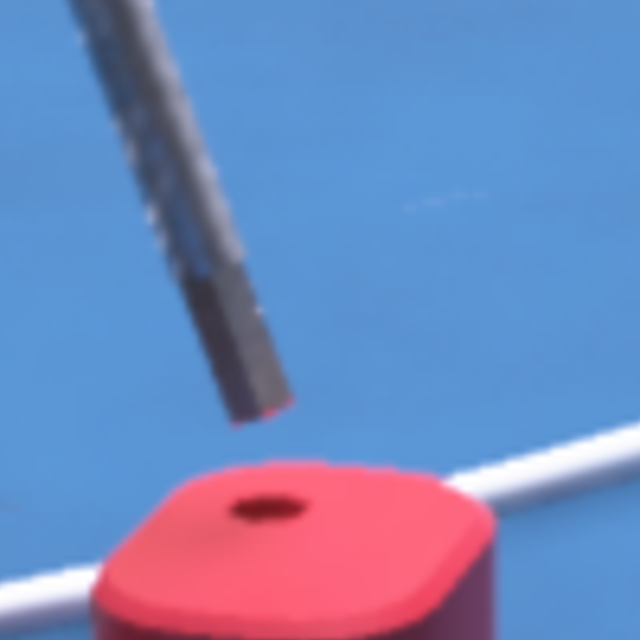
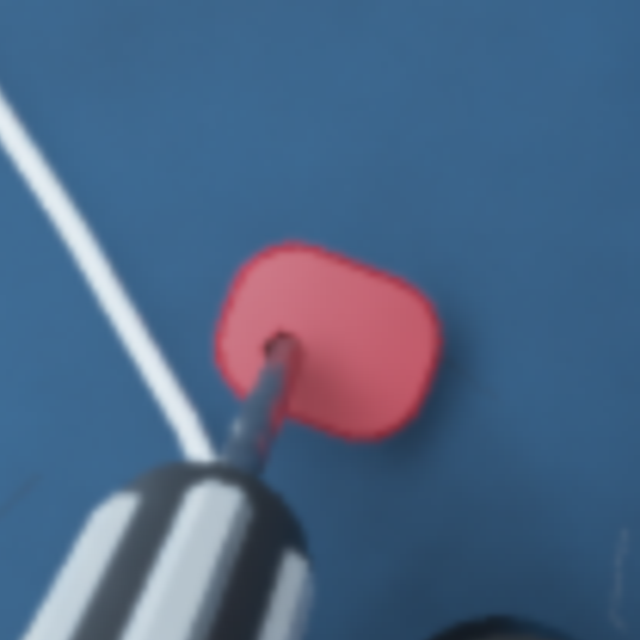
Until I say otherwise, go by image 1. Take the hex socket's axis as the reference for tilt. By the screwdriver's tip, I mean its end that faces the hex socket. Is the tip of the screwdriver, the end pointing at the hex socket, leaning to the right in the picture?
Yes

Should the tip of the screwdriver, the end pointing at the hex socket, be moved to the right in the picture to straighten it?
No

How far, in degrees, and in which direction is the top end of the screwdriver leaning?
19° to the left

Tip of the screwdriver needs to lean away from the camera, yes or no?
Yes
